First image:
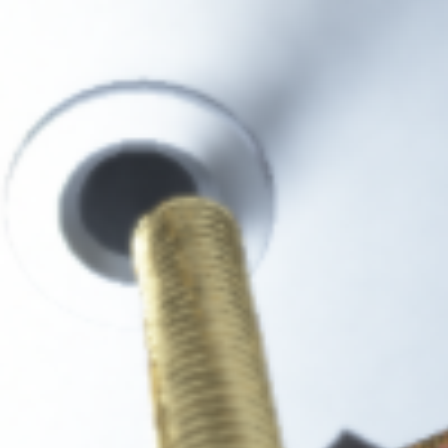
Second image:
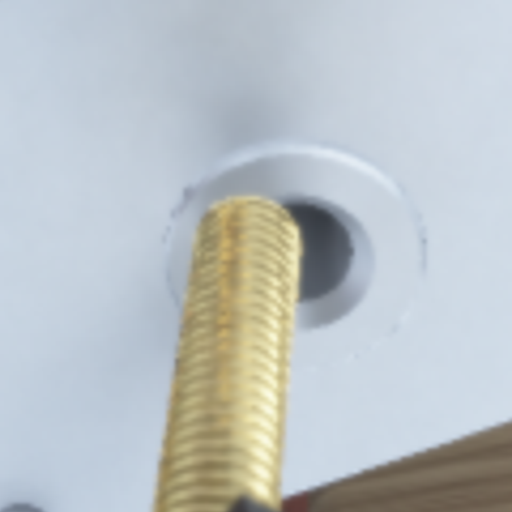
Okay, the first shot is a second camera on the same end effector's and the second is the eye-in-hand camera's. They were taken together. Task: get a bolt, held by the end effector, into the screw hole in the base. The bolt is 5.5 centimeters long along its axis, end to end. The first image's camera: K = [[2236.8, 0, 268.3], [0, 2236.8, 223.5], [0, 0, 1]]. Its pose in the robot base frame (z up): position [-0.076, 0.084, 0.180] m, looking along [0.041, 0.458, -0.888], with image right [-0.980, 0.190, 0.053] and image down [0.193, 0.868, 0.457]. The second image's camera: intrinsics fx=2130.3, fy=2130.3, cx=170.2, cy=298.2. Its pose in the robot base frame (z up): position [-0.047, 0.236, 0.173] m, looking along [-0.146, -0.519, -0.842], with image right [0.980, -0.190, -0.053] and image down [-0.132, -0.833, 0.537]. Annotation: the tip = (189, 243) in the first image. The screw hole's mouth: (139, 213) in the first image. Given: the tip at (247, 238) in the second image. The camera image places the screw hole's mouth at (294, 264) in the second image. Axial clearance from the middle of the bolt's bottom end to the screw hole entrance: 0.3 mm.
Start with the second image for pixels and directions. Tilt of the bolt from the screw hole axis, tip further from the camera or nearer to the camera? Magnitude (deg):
Nearer, 1.9 deg

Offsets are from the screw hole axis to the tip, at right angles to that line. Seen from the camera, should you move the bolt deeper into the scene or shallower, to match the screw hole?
Deeper

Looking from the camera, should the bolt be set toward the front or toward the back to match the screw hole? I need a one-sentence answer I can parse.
It should be set toward the back.
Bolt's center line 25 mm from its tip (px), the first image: (214, 420)
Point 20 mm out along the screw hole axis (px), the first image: (139, 357)
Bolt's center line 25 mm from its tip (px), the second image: (222, 450)
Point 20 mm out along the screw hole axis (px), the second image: (293, 422)
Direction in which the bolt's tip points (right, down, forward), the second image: [0.09, -0.56, 0.82]
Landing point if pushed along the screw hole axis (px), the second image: (247, 236)
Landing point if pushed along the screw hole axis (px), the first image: (189, 241)

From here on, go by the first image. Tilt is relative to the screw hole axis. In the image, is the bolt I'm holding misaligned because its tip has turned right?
No

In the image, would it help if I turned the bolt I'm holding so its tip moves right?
Yes
